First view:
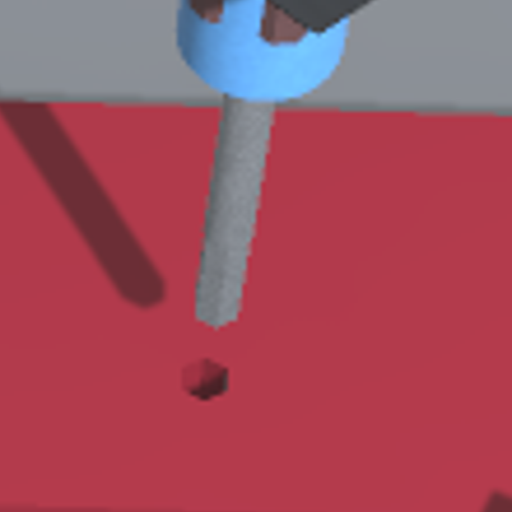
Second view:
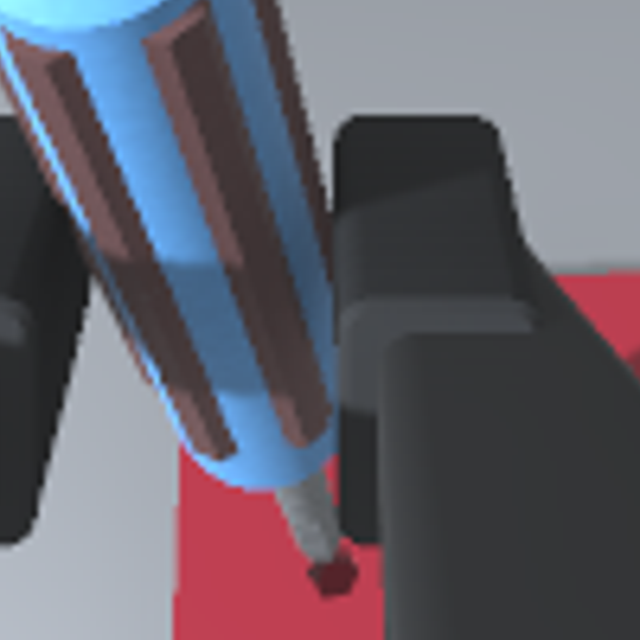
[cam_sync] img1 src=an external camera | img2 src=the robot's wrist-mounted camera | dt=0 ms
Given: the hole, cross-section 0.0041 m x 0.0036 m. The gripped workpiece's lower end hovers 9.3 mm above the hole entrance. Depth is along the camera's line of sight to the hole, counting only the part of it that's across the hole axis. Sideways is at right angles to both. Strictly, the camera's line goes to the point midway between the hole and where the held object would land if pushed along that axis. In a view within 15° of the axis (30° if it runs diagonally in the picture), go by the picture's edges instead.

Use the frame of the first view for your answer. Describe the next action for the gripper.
It's lined up and straight, so push it straight in.
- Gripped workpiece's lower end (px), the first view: (215, 309)
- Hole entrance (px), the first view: (204, 379)
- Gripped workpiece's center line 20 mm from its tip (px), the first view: (241, 147)
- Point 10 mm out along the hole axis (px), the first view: (216, 302)
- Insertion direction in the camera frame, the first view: [0.01, 0.52, 0.86]
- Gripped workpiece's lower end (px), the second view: (319, 536)
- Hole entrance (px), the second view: (334, 571)
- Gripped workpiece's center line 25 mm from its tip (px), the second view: (280, 428)
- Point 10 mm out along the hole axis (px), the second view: (320, 533)
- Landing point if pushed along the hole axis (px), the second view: (332, 571)
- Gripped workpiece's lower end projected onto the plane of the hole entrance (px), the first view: (204, 380)
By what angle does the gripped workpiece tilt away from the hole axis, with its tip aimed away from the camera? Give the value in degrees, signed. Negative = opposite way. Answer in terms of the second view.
0
